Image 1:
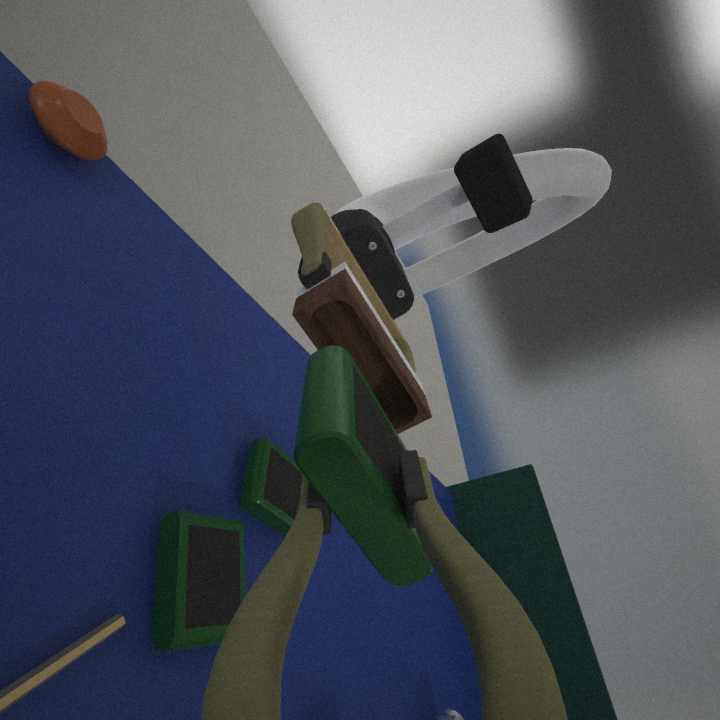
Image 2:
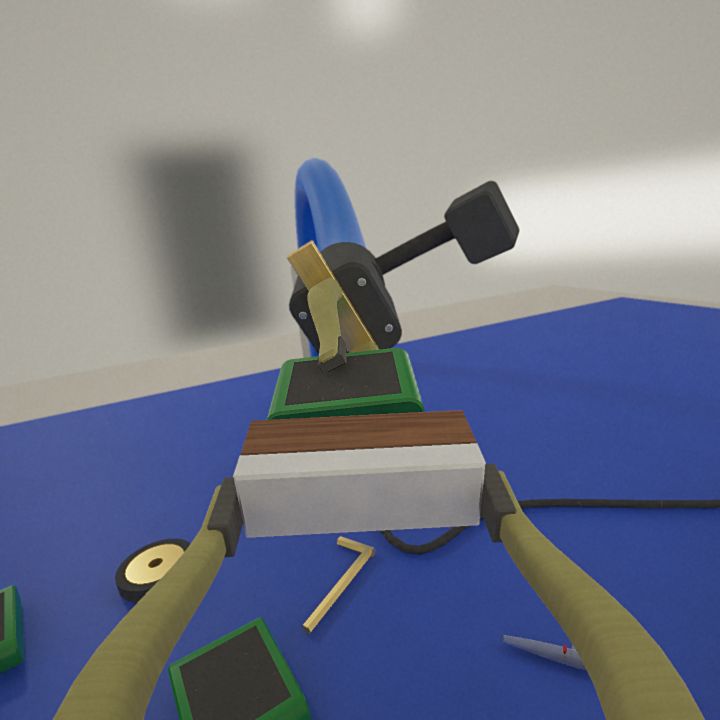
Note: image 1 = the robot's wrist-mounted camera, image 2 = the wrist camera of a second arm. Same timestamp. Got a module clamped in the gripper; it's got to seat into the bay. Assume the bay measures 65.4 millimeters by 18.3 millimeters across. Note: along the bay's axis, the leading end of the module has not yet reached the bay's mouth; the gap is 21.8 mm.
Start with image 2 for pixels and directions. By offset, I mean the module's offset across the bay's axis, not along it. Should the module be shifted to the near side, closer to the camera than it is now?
Yes
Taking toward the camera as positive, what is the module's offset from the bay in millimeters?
-6.0 mm
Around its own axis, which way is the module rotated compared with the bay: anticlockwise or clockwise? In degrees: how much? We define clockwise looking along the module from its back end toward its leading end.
Clockwise, 4°
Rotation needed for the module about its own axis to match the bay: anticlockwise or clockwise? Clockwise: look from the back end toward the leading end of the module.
Anticlockwise
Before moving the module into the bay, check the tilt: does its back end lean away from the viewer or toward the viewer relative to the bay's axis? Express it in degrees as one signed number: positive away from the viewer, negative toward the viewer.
0
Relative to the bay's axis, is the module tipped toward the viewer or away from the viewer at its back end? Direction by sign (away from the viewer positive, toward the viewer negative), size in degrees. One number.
0
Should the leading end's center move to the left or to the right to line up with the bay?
Right
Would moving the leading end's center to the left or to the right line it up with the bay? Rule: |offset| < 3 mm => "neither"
Right
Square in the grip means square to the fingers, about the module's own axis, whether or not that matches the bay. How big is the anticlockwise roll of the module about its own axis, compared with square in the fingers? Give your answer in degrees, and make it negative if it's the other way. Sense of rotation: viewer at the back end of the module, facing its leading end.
24
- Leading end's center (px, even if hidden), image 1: (362, 415)
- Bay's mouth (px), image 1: (366, 369)
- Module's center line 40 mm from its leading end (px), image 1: (368, 494)
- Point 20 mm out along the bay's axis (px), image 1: (369, 396)
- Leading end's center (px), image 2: (345, 423)
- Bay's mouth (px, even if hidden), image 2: (358, 443)
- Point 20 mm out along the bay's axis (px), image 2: (357, 412)
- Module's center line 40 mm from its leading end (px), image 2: (345, 376)
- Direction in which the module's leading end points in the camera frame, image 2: [0.03, 0.43, -0.90]
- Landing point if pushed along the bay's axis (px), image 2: (345, 458)
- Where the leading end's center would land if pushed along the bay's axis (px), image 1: (360, 385)
